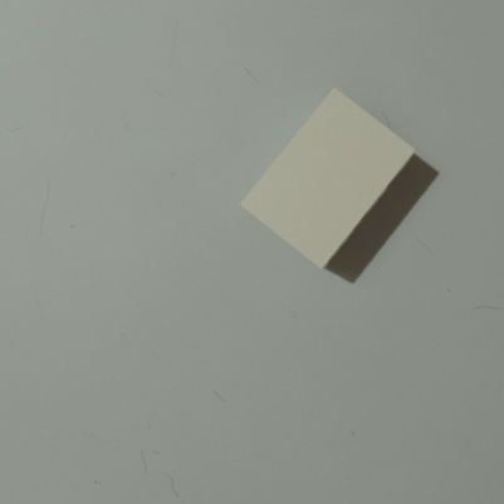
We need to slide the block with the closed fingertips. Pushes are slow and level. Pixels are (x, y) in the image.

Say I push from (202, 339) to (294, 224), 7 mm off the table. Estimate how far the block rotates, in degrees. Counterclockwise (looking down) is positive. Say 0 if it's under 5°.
0

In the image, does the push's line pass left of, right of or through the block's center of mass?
Through it

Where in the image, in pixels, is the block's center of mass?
(329, 180)

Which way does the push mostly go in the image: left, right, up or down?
up
